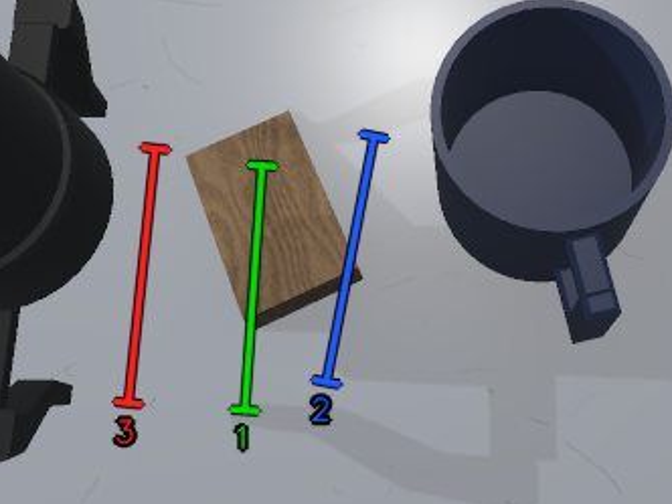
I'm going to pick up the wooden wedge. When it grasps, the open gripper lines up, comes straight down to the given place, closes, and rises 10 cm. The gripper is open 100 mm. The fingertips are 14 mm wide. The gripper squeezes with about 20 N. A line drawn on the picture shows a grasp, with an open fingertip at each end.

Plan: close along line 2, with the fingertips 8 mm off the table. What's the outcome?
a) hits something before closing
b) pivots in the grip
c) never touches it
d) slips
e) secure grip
d
